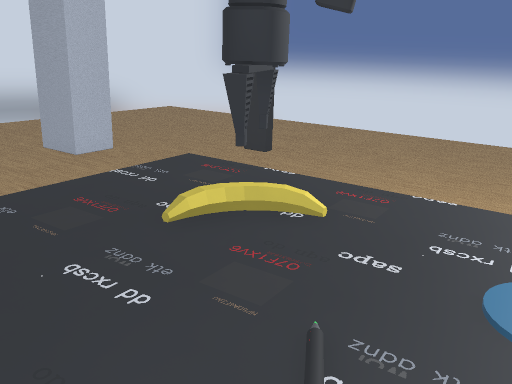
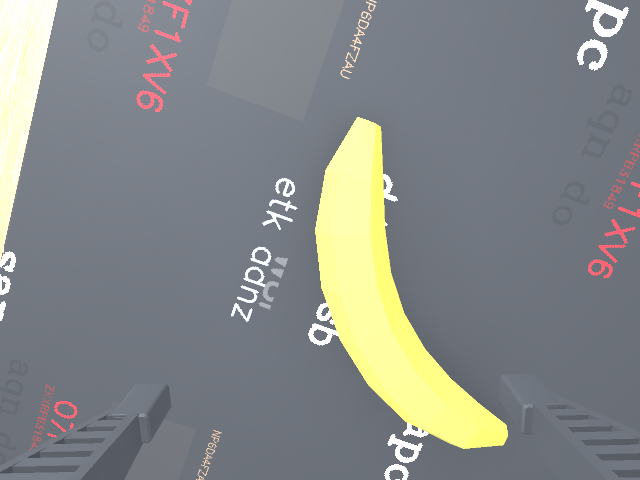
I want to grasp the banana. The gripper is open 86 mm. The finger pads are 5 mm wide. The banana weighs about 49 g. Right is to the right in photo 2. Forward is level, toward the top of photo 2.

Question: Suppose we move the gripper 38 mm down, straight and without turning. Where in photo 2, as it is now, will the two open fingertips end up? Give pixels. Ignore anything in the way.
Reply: (208, 335) and (457, 328)

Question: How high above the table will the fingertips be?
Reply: 27 mm

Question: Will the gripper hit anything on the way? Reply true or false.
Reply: false

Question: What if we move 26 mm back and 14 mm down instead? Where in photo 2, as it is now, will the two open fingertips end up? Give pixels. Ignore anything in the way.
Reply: (192, 448) and (474, 441)

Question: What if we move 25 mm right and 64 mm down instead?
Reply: (286, 309) and (501, 303)
